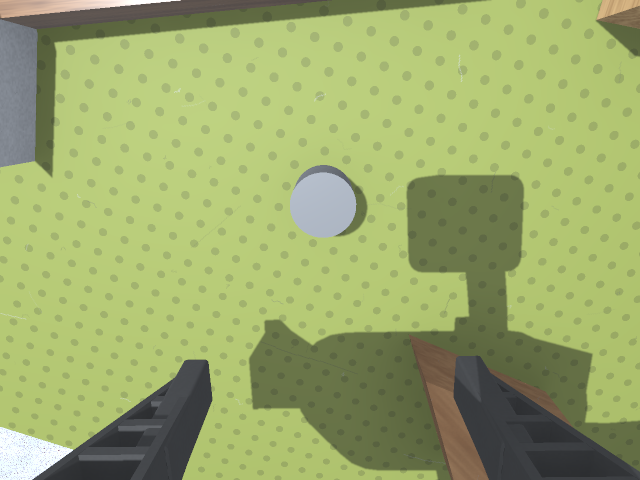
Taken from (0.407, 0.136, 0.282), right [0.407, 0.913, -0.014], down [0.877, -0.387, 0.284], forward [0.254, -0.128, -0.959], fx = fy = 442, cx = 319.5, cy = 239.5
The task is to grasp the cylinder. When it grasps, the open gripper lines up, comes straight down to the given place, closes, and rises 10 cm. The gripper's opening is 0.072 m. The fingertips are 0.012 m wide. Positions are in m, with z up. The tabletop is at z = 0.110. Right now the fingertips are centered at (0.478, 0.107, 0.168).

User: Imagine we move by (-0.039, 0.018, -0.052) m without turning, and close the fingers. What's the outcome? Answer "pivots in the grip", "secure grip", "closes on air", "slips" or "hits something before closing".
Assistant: secure grip

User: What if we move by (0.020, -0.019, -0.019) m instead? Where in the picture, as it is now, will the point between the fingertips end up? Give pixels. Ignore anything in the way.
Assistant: (305, 410)
